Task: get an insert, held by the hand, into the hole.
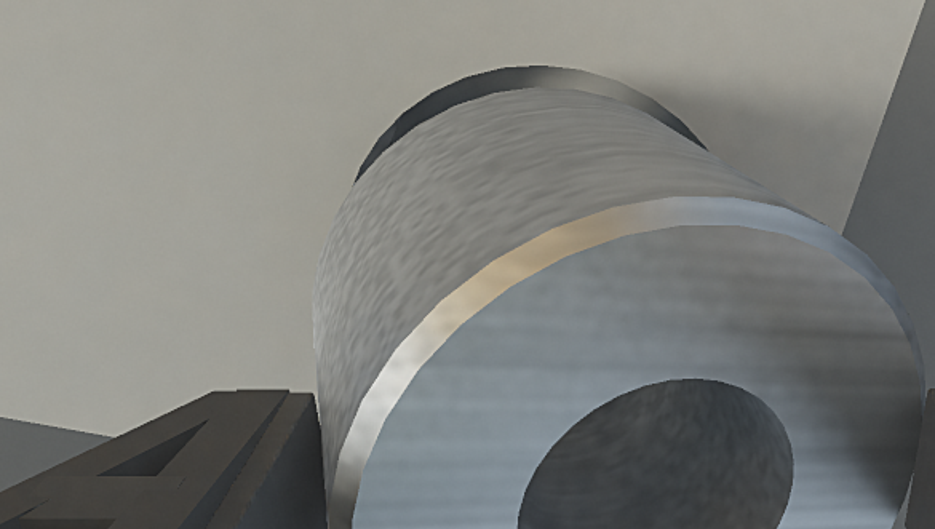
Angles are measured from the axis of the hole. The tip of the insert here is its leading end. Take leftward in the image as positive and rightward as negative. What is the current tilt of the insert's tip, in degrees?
19°

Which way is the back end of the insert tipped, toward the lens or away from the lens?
Toward the lens

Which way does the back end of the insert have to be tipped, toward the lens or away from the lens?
Away from the lens

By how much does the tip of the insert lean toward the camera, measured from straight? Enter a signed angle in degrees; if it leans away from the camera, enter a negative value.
-4°
